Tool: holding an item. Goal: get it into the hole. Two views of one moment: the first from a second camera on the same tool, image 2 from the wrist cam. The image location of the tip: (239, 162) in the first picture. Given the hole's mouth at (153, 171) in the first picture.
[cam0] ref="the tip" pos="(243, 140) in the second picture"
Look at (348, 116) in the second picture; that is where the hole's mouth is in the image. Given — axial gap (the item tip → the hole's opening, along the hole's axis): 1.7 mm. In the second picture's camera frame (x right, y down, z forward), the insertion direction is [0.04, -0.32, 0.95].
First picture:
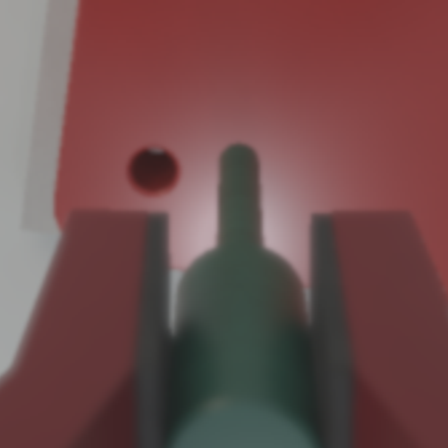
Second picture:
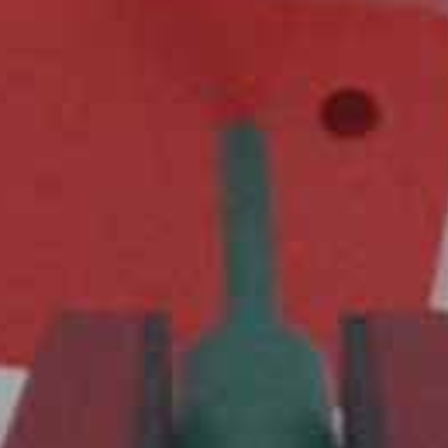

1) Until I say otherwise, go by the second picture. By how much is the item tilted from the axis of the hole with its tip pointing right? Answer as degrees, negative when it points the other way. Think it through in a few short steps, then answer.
Tip at (243, 140)
30 mm back along its center line: (250, 321)
If it were straight, that would be at (246, 314)
The difference has a component of 2.8 px right
At about 12.5 px/mm, that's 2.8 / 12.5 = 0.2 mm
Its tail end leans asin(0.2 / 30) = 0° that way
Answer: 0

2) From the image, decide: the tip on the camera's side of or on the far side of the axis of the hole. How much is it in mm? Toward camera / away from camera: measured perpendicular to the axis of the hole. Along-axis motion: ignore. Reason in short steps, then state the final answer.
The second picture: tip at (243, 140), hole at (348, 116)
The first picture: tip at (239, 162), hole at (153, 171)
Let g be the gap along the axis, d the offset away from the second picture's camera, and s the offset to the right in the second picture
s ≈ -10.2 mm
In the second picture it looks 1.0 mm out along the axis: 0.45 g + 0.89 d + 0.06 s = 1.0
In the first picture it looks -2.1 mm out along the axis: 0.36 g - 0.91 d + 0.18 s = -2.1
Solving: g = 1.7 mm, d = 1.0 mm
Answer: 1.0 mm to the far side

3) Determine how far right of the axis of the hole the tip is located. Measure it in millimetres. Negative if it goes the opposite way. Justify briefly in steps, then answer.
Tip at (243, 140), hole at (348, 116)
Gap along the axis ≈ 1.7 mm
Pushed straight in, it lands at (243, 132)
Its miss has a component of 106.0 px left
Scale that way ≈ 10.43 px/mm
Offset = 106.0 / 10.43 = 10.2 mm
Answer: -10.2

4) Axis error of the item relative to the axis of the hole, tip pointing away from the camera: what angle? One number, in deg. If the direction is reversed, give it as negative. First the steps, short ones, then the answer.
Tip at (243, 140)
30 mm back along its center line: (250, 321)
If it were straight, that would be at (246, 314)
The difference has a component of 7.3 px away from the camera
At about 10.88 px/mm, that's 7.3 / 10.88 = 0.7 mm
Its tail end leans asin(0.7 / 30) = 1° that way, so its tip points towards the camera
Answer: -1

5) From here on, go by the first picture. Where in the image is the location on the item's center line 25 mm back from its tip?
(240, 247)

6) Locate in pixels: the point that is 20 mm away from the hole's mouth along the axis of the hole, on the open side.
(145, 241)

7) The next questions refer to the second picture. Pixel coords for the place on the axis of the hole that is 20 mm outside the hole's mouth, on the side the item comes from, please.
(363, 222)

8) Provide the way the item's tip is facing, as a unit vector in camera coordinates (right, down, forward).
[0.03, -0.34, 0.94]

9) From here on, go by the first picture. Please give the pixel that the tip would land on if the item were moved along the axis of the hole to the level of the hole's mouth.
(238, 157)
